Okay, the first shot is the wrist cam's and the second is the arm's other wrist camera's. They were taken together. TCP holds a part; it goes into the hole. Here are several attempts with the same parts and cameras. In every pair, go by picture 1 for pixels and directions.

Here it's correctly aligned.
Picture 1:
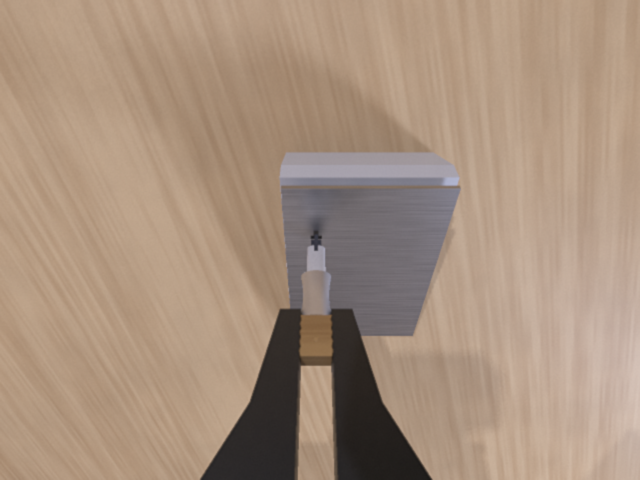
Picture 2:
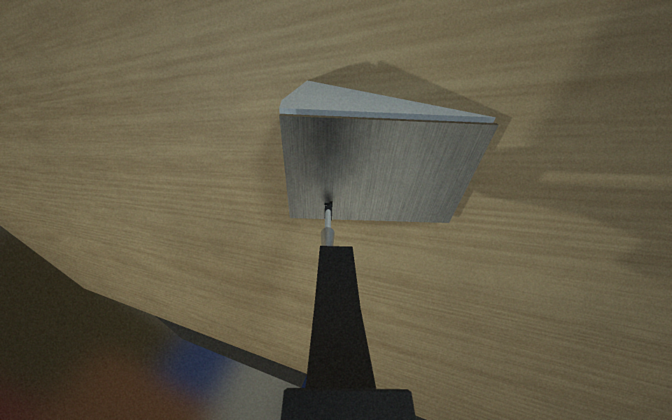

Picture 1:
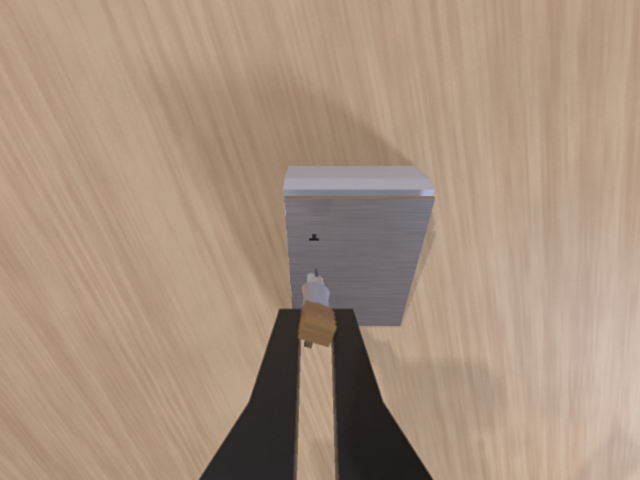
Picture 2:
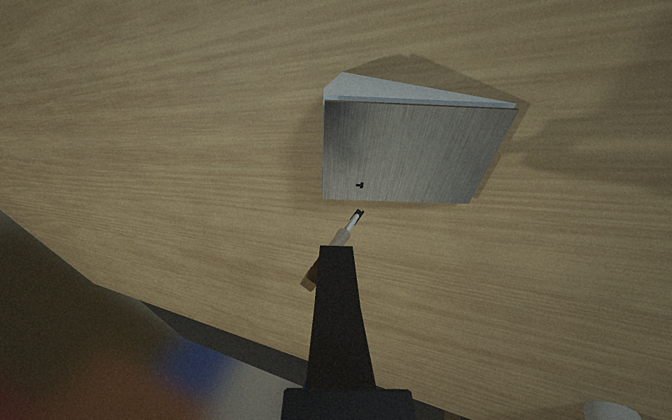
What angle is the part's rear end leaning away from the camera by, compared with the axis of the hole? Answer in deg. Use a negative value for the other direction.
-29

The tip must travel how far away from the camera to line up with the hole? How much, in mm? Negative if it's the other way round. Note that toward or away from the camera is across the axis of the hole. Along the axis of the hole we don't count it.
1.2

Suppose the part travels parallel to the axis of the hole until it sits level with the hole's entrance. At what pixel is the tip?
(315, 235)

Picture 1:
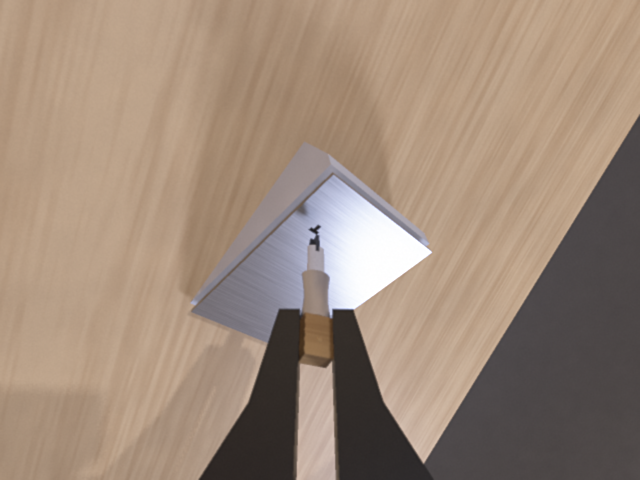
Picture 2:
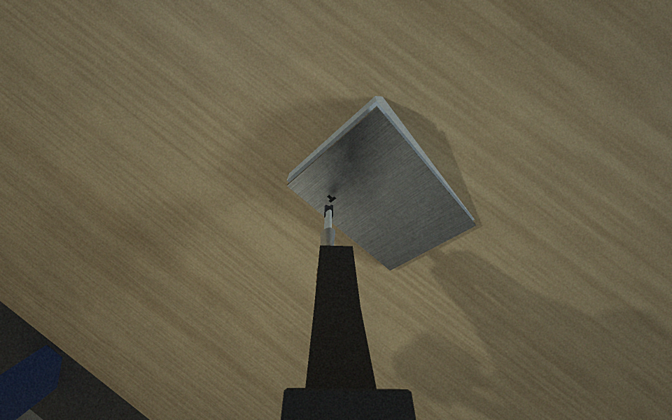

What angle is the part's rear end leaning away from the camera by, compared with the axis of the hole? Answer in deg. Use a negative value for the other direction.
2

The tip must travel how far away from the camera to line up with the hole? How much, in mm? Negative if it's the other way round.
1.0

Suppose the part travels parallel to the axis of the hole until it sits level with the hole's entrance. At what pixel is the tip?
(313, 227)

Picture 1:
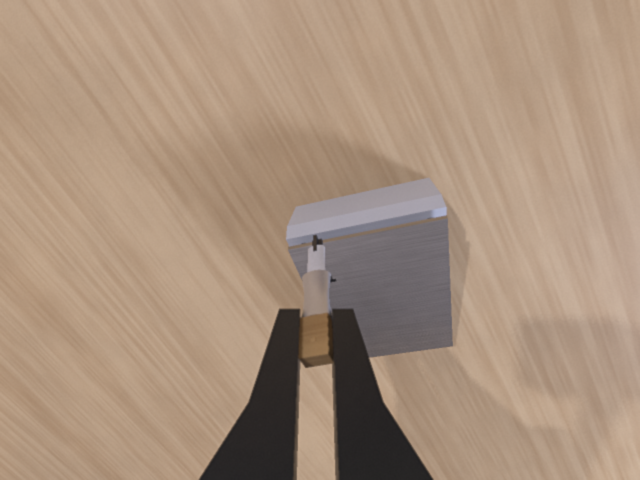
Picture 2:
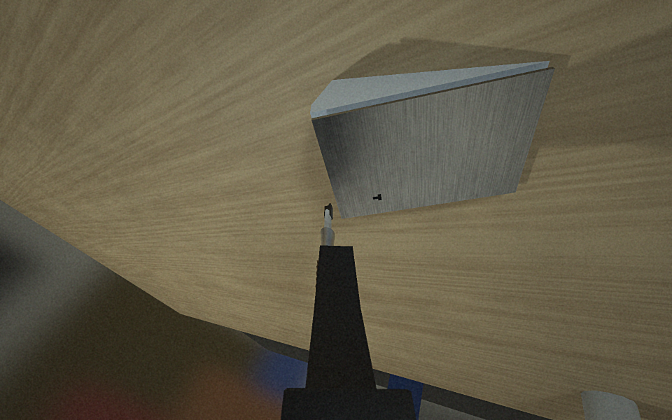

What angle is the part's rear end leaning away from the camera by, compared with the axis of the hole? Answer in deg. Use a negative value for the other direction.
0

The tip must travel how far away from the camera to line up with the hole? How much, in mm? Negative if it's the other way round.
26.2

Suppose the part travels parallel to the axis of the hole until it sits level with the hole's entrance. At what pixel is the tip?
(316, 235)

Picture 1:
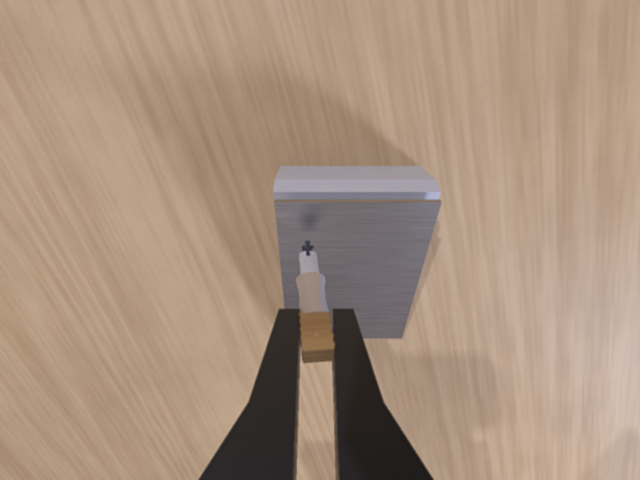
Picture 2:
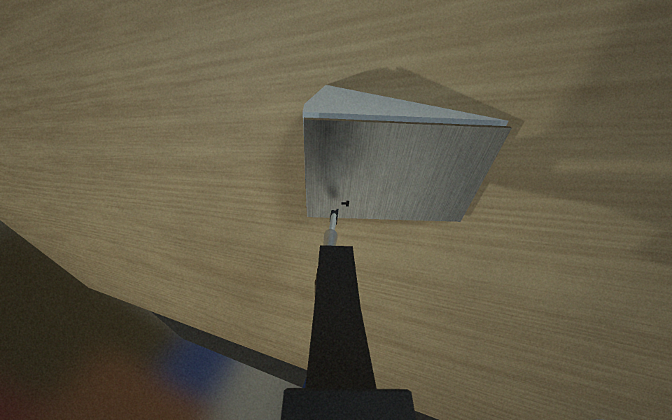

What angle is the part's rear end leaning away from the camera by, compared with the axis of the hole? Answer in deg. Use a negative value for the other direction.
-6

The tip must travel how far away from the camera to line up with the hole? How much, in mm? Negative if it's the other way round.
5.9

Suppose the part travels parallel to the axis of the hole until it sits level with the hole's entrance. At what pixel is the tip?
(307, 234)
